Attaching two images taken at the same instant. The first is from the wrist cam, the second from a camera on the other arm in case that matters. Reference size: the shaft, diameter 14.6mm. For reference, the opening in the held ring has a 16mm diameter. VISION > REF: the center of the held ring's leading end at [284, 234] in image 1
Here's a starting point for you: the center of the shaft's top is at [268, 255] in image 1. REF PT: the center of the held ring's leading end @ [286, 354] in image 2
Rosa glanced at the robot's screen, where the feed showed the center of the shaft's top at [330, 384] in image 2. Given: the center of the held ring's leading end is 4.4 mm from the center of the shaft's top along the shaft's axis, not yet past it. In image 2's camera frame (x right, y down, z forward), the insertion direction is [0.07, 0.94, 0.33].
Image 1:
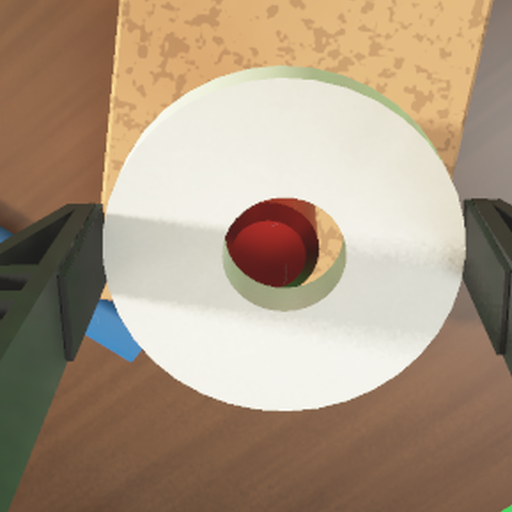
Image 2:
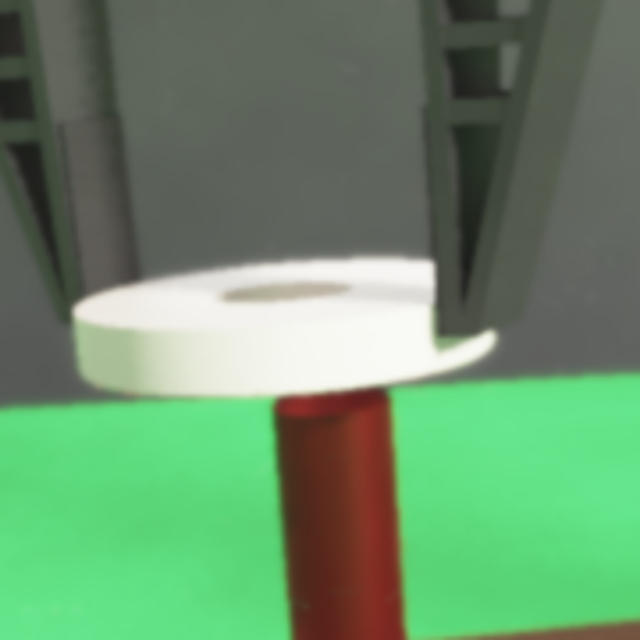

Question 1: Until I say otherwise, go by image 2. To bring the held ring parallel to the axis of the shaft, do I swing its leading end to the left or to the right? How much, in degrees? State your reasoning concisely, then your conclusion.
Leading end at [286, 354]
10 mm back along its center line: [279, 265]
If it were straight, that would be at [279, 265]
The difference has a component of 0.0 px to the right
At about 8.95 px/mm, that's 0.0 / 8.95 = 0.0 mm
Its back end leans asin(0.0 / 10) = 0° that way
=> 0°
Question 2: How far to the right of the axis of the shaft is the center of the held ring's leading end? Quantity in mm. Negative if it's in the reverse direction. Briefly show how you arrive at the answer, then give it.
Leading end at [286, 354], shaft at [330, 384]
Gap along the axis ≈ 4.4 mm
Pushed straight on, it lands at [289, 392]
Its miss has a component of 41.1 px to the left
Scale that way ≈ 8.68 px/mm
Offset = 41.1 / 8.68 = 4.7 mm
=> -4.7
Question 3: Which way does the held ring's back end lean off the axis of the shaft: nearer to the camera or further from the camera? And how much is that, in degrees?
0°
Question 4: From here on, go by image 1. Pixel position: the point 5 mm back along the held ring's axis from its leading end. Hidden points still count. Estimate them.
[284, 249]
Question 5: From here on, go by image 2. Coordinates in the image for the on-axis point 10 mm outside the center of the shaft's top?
[324, 297]
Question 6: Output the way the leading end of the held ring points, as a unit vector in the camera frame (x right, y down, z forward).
[0.07, 0.94, 0.33]
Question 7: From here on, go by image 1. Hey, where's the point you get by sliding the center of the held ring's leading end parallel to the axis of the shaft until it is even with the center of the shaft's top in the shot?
[283, 222]
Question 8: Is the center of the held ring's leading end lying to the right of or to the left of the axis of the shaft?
right
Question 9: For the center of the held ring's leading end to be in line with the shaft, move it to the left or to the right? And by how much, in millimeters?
2.2 mm left
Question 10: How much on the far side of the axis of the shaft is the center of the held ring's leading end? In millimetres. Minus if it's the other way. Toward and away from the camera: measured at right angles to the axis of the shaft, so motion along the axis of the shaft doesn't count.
-5.1
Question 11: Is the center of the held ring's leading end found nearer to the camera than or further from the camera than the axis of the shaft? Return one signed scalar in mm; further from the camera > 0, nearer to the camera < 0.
-5.1
